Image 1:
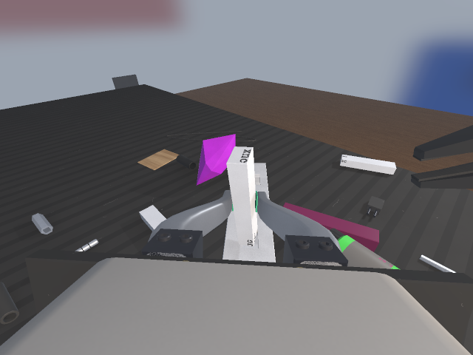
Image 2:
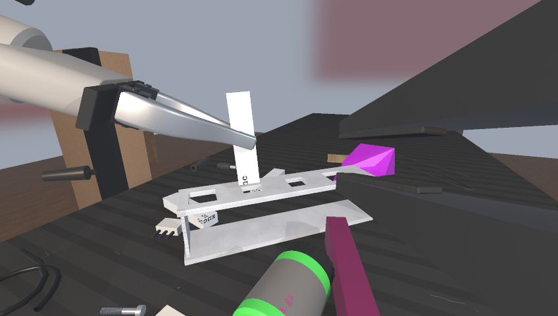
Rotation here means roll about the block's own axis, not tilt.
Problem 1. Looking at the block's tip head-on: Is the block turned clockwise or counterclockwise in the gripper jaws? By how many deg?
11° counterclockwise
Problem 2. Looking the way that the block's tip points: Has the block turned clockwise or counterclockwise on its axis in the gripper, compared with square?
clockwise
